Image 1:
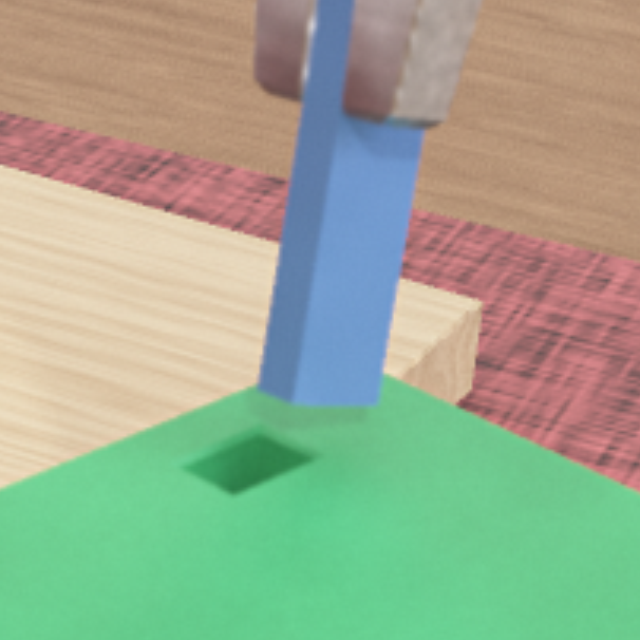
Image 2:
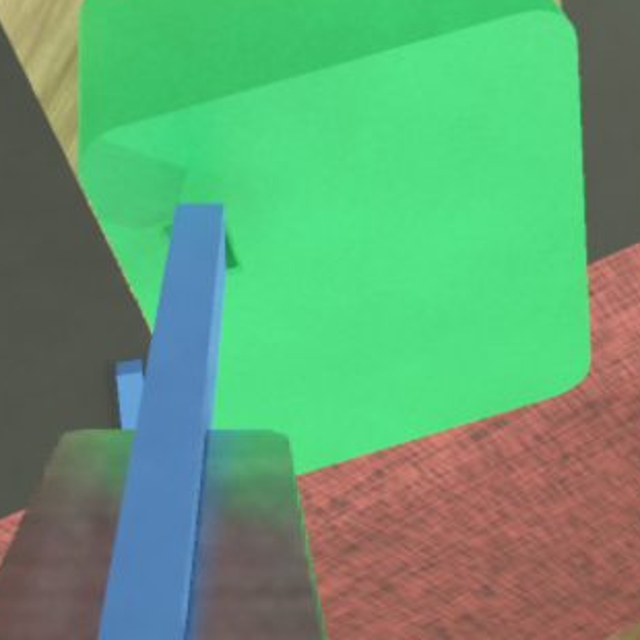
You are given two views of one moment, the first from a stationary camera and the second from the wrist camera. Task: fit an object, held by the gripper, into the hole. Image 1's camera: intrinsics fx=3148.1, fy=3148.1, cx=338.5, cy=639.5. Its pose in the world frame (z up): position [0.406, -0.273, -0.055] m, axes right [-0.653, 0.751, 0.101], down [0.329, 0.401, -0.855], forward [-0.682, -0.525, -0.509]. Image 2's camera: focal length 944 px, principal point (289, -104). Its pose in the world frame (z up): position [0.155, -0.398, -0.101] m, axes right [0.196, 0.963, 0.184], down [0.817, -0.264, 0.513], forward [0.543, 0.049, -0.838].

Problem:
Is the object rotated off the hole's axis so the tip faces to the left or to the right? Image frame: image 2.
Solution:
Right
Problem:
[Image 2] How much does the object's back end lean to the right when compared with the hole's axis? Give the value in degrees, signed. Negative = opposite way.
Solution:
-10
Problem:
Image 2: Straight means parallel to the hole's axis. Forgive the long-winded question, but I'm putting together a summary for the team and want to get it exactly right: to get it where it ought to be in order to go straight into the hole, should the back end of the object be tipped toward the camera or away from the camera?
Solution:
Away
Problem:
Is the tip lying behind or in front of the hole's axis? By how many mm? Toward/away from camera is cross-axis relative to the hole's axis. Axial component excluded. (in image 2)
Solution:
In front, 6.5 mm
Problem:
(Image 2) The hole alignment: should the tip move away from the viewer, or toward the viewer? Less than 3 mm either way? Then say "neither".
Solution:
Away
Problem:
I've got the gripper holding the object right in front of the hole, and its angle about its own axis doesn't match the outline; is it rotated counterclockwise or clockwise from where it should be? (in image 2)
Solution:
It's rotated 13° clockwise from where it should be.
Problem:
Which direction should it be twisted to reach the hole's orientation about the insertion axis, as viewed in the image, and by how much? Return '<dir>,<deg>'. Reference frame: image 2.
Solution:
counterclockwise,13
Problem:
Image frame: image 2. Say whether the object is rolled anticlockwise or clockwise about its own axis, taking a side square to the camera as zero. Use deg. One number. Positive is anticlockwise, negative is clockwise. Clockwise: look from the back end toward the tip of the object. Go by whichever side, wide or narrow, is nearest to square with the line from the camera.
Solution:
8
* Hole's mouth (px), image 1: (247, 459)
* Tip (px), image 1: (317, 398)
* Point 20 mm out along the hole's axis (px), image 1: (271, 222)
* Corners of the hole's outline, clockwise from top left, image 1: (177, 463), (261, 427), (317, 455), (233, 491)
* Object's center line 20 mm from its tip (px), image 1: (359, 144)
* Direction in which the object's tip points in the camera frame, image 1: [-0.16, 0.96, 0.25]
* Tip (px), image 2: (201, 239)
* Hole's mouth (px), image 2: (202, 250)
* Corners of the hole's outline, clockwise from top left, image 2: (162, 229), (217, 213), (238, 270), (186, 285)
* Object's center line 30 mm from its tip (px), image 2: (163, 525)
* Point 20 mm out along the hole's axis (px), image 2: (225, 436)
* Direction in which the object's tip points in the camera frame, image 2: [0.00, -0.32, 0.95]
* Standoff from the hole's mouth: 3.8 mm
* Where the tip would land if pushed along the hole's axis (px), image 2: (197, 209)
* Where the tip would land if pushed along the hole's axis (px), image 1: (312, 441)
